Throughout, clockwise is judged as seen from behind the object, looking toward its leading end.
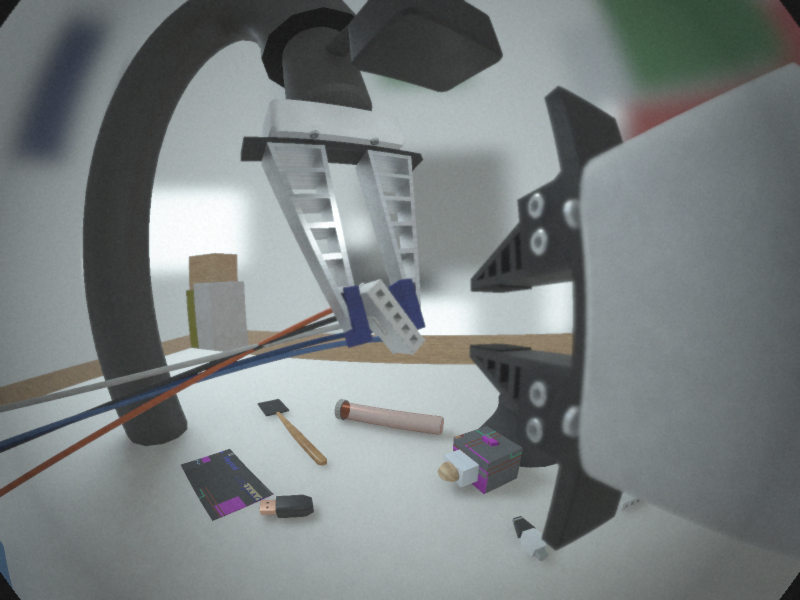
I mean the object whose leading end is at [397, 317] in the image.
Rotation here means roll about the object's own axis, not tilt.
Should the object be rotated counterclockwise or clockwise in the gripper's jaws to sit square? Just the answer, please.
counterclockwise
